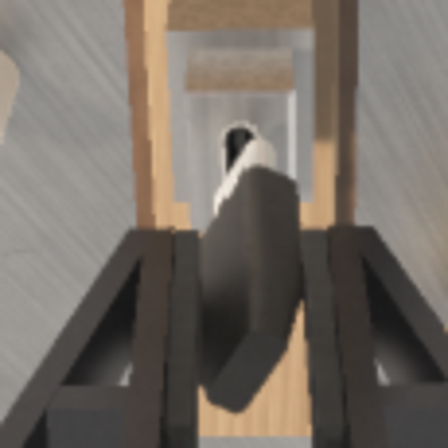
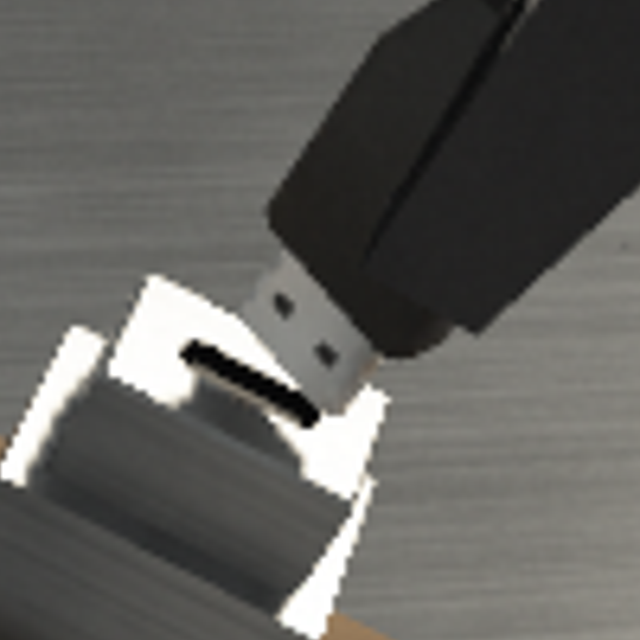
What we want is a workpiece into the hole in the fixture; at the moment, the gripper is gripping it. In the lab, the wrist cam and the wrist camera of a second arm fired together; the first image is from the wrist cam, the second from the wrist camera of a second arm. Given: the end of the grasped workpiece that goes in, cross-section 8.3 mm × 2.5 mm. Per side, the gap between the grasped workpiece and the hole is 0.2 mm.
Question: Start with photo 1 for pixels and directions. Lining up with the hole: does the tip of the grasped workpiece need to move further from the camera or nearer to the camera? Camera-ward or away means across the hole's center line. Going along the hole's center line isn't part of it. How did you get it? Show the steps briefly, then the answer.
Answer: Photo 1: tip at (243,174), hole at (241,166)
Photo 2: tip at (292,362), hole at (250,384)
Let g be the gap along the axis, d the offset away from photo 1's camera, and s the offset to the right in photo 1
s ≈ 0.3 mm
In photo 1 it looks 0.7 mm out along the axis: 0.57 g + 0.82 d = 0.7
In photo 2 it looks 2.2 mm out along the axis: 0.77 g - 0.05 d - 0.64 s = 2.2
Solving: g = 3.0 mm, d = -1.2 mm
Answer: Further

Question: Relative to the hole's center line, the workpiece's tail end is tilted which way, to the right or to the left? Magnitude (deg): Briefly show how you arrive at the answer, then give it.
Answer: Tip at (243,174)
20 mm back along its center line: (245,316)
If it were straight, that would be at (243,324)
The difference has a component of 2.5 px to the right
At about 12.95 px/mm, that's 2.5 / 12.95 = 0.2 mm
Its tail end leans asin(0.2 / 20) = 1° that way, so its tip points to the left
Answer: 1 deg right

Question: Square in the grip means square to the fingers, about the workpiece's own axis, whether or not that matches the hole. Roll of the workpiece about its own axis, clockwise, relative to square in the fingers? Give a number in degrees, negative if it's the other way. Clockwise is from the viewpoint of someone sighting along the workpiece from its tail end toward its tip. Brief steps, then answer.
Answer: Across its tip, its midline runs from (231,168) to (256,179)
Square in the fingers, that would run from (229,174) to (257,173)
So it's rolled about 30° clockwise
Answer: 30

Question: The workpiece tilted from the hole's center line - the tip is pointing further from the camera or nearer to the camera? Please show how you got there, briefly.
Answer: If it were straight, the workpiece would be seen about 35° from end-on
It's seen about 33° from end-on
Its tail end leans 35 - 33 = 2° nearer to the camera, so its tip points further from the camera
Answer: Further

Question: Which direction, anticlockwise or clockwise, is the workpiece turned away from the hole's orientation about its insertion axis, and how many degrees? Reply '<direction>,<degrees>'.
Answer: clockwise,30

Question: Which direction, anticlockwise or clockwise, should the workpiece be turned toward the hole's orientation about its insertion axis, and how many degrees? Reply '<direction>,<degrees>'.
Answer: anticlockwise,30

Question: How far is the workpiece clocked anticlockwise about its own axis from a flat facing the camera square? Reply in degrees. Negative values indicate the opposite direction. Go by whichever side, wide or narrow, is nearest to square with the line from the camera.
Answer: -30
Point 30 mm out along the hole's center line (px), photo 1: (239,402)
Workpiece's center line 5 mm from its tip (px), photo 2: (333,303)
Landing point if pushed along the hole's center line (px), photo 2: (269,398)
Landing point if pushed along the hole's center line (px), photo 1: (243,155)
